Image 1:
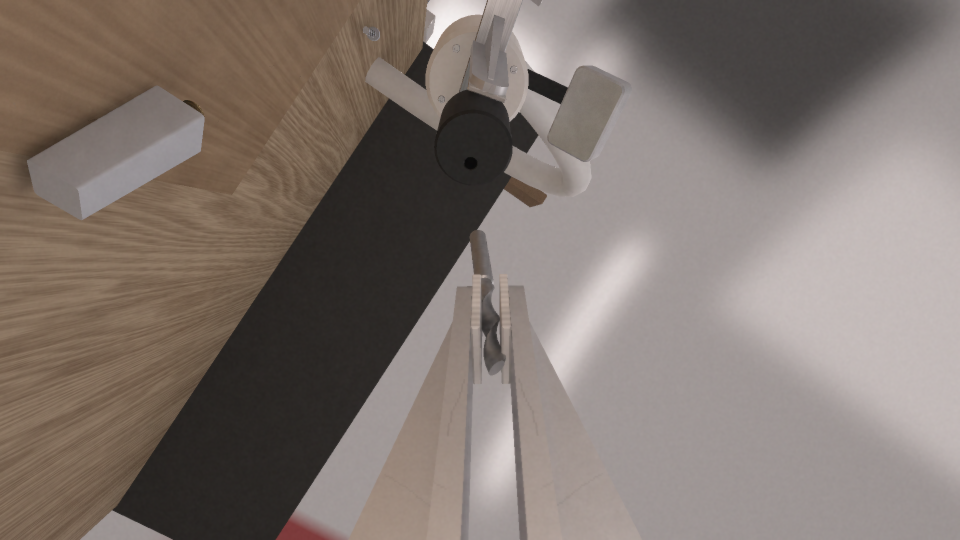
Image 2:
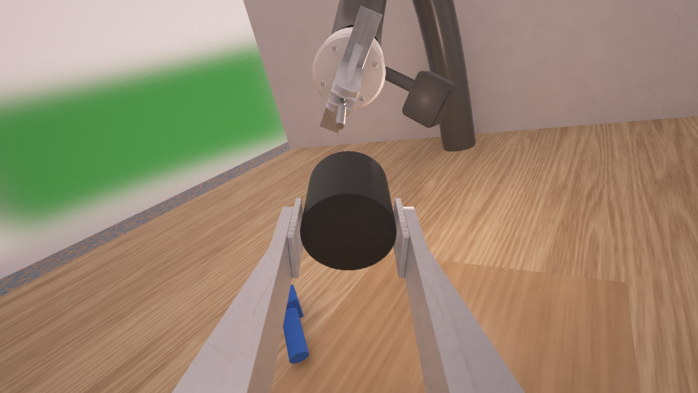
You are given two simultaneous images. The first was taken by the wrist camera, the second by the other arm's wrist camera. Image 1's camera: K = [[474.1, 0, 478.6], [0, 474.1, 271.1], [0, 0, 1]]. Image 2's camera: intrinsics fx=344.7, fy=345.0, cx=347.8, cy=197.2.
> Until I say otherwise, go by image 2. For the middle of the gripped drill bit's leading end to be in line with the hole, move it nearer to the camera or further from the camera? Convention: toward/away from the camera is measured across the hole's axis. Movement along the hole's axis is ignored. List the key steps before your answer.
Image 2: leading end at (339, 125), hole at (334, 184)
Image 1: leading end at (477, 236), hole at (470, 163)
Let g be the gap along the axis, d the offset away from image 2's camera, and s the offset to the right in image 2
s ≈ 1.0 mm
In image 2 it looks 36.7 mm out along the axis: 0.5 g - 0.87 d + 0.01 s = 36.7
In image 1 it looks 4.2 mm across the axis (right is positive): -0.98 d + 0.18 s = 4.2
Solving: g = 66.2 mm, d = -4.1 mm
=> Further
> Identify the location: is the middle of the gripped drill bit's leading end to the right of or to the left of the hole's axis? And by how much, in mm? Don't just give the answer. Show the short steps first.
Leading end at (339, 125), hole at (334, 184)
Gap along the axis ≈ 66.6 mm
Pushed straight in, it lands at (336, 176)
Its miss has a component of 2.1 px to the right
Scale that way ≈ 2.14 px/mm
Offset = 2.1 / 2.14 = 1.0 mm
=> Right, 1.0 mm
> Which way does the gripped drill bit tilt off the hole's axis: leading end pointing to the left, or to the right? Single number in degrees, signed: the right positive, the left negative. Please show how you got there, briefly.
Leading end at (339, 125)
30 mm back along its center line: (342, 107)
If it were straight, that would be at (340, 110)
The difference has a component of 1.1 px to the right
At about 1.43 px/mm, that's 1.1 / 1.43 = 0.8 mm
Its rear end leans asin(0.8 / 30) = 2° that way, so its leading end points to the left
=> -2
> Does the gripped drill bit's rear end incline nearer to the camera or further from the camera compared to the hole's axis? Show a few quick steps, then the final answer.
Leading end at (339, 125)
30 mm back along its center line: (342, 107)
If it were straight, that would be at (340, 110)
The difference has a component of 3.5 px nearer to the camera
At about 1.41 px/mm, that's 3.5 / 1.41 = 2.5 mm
Its rear end leans asin(2.5 / 30) = 5° that way, so its leading end points further from the camera
=> Nearer
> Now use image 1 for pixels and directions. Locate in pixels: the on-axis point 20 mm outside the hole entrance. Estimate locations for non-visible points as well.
(469, 181)
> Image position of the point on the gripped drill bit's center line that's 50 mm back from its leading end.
(491, 329)
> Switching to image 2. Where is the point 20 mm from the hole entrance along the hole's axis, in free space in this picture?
(335, 165)
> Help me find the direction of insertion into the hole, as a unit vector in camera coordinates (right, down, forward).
[0.00, 0.53, -0.85]
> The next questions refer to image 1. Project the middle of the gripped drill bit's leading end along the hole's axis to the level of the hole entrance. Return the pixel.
(479, 163)
